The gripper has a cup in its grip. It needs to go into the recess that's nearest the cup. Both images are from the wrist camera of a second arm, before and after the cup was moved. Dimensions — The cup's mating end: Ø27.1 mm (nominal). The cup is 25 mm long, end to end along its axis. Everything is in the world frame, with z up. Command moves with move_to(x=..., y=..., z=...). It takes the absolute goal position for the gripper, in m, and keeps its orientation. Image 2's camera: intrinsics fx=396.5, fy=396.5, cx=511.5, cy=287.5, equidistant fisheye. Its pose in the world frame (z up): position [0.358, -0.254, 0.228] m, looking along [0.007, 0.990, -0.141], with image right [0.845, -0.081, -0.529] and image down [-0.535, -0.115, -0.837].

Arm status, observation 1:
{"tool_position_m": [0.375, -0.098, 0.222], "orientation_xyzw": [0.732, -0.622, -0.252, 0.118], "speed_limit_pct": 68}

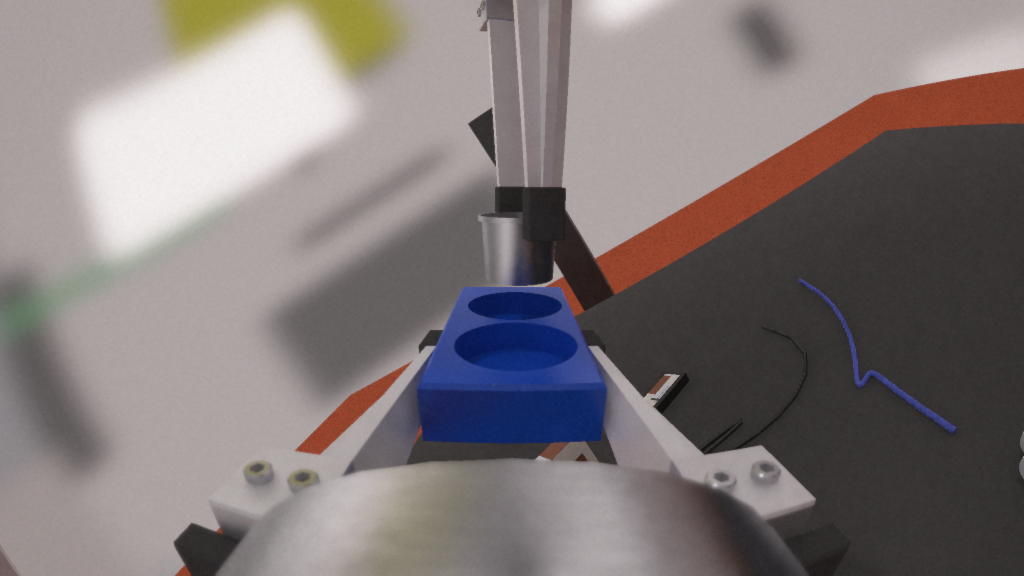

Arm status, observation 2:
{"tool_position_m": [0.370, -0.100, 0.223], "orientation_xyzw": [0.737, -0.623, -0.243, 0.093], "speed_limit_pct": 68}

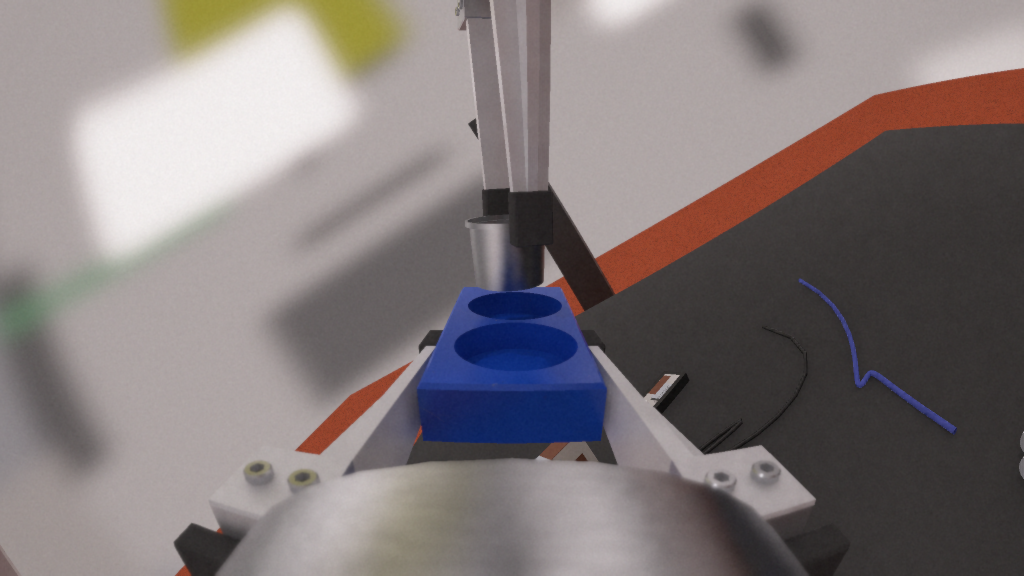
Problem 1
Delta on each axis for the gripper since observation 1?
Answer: [-0.005, -0.002, 0.001]
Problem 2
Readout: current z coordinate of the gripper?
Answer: 0.223 m
